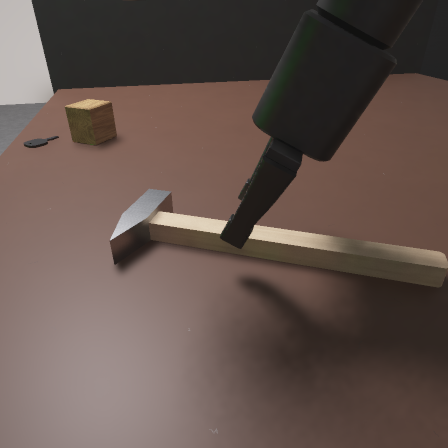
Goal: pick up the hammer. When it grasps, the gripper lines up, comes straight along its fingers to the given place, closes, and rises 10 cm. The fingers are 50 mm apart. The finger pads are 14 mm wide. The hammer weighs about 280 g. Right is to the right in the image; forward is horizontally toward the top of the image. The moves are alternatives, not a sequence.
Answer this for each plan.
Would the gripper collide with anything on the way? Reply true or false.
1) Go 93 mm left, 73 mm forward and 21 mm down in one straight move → true
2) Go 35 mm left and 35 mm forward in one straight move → false
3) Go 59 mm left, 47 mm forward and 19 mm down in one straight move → true
